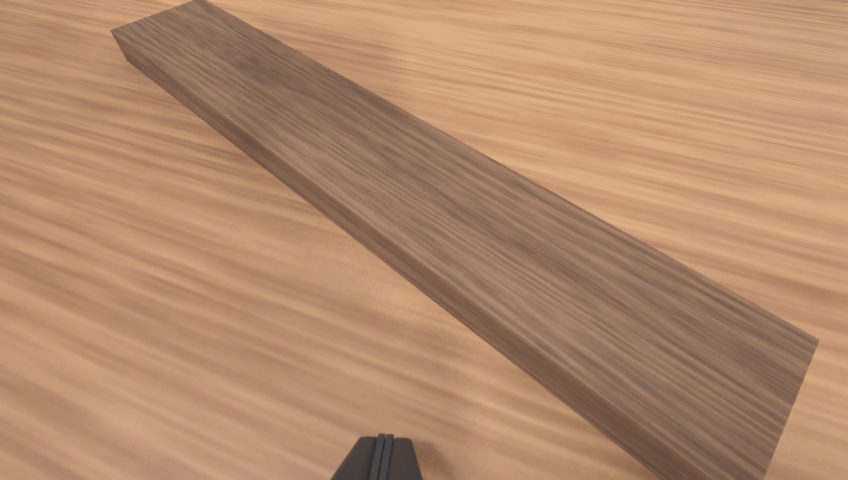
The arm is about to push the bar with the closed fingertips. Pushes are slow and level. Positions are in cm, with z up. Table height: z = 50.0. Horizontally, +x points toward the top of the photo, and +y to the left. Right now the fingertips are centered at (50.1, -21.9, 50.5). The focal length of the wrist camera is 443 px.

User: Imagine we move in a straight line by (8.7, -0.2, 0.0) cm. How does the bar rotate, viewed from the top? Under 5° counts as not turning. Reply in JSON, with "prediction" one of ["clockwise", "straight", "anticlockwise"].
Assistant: {"prediction": "anticlockwise"}
